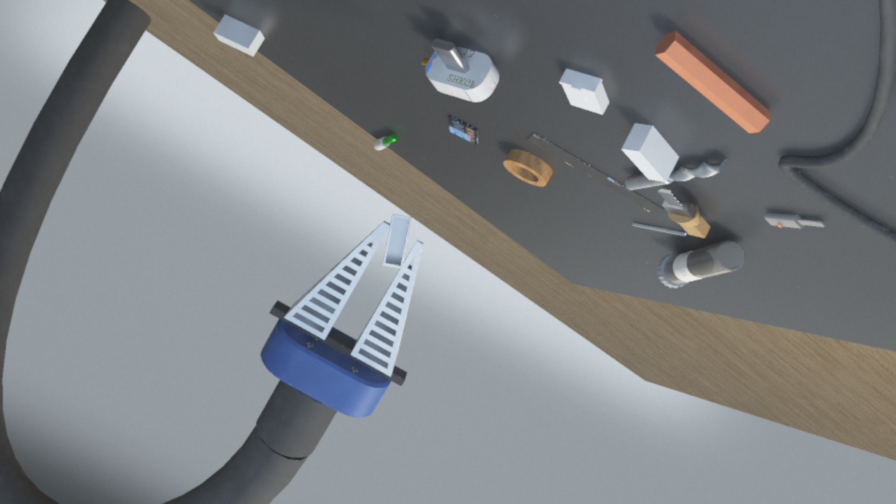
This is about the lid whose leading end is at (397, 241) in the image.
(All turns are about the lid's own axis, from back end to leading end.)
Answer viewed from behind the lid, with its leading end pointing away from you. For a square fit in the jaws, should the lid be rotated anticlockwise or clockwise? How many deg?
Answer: Anticlockwise, 19°
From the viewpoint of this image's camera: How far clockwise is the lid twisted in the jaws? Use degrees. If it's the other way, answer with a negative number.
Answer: -19
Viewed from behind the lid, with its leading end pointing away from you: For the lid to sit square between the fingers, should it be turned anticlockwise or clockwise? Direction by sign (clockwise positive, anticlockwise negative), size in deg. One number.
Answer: -19
